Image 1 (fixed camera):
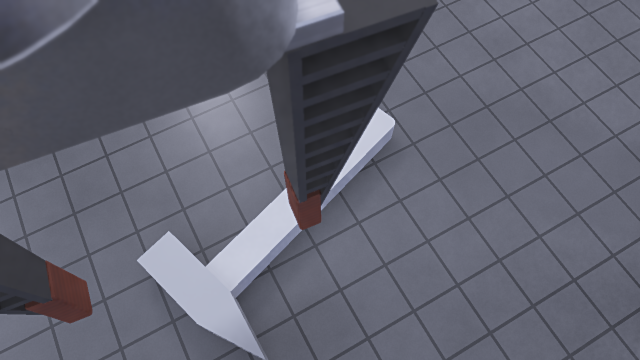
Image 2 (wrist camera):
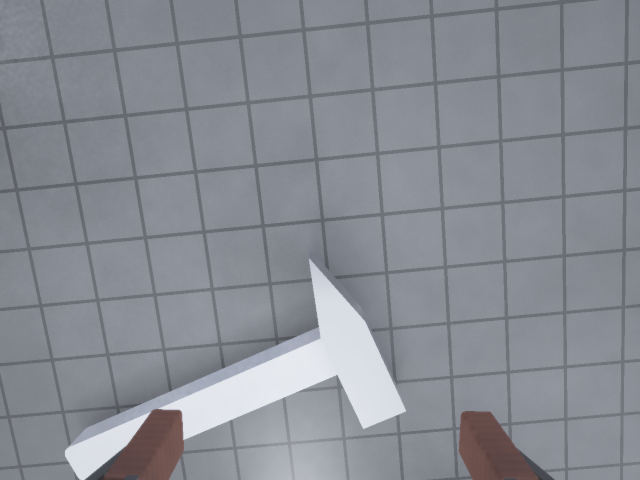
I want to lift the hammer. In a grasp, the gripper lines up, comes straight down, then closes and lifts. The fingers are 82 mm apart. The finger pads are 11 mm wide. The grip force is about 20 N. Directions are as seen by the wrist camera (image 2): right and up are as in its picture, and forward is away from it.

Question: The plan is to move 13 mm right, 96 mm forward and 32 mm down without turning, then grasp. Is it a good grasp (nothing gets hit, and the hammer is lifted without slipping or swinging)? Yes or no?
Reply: No
